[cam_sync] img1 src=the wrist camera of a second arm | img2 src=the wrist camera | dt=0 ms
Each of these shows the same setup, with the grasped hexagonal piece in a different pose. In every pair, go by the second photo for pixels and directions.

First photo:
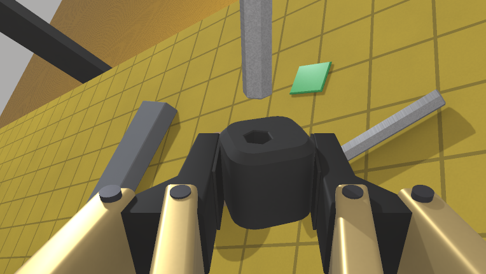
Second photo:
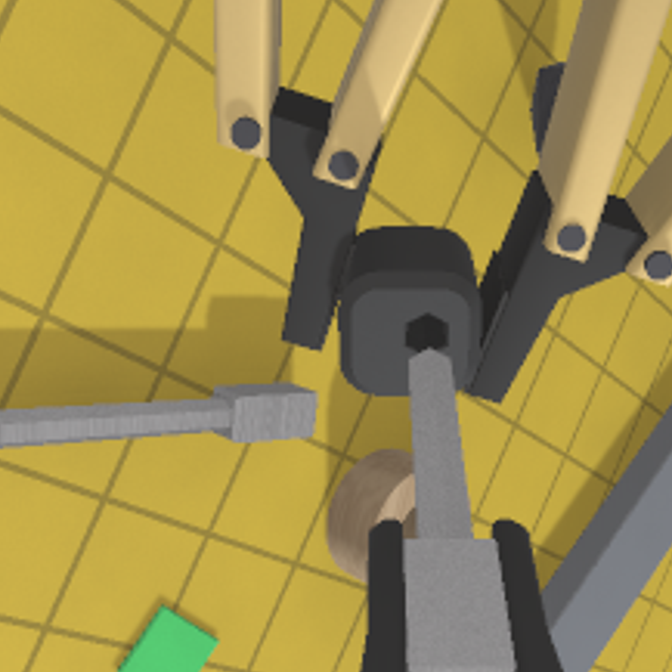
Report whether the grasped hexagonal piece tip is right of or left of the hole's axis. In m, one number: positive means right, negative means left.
0.0000
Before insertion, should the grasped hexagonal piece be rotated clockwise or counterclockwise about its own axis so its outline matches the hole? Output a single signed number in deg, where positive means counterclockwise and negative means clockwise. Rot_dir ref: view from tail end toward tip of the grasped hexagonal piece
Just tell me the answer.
0
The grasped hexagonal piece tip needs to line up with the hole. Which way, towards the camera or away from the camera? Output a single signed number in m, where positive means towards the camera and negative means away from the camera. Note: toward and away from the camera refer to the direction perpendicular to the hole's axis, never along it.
0.0000
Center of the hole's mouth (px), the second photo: (426, 334)
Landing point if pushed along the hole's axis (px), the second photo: (426, 334)
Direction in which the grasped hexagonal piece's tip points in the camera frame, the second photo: [0.00, -0.52, 0.85]

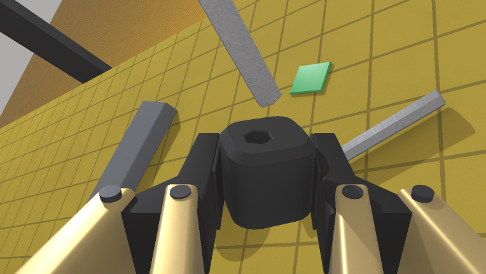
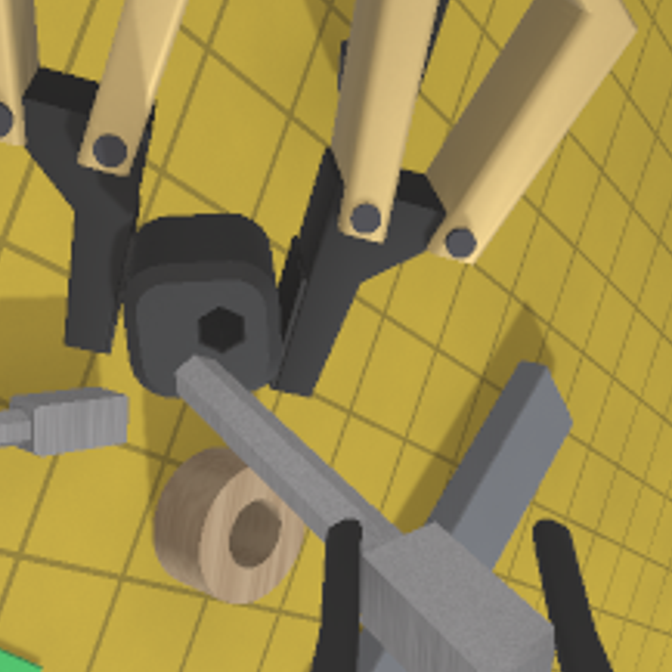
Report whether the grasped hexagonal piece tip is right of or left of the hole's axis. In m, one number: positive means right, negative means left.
-0.0039
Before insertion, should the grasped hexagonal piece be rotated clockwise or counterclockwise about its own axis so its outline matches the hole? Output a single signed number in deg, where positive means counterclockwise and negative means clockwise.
0
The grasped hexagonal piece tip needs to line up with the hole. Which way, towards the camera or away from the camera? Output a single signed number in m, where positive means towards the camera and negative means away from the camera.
0.0030
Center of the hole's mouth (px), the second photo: (221, 329)
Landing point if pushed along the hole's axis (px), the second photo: (194, 348)
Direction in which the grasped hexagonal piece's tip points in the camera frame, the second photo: [-0.57, -0.49, 0.66]
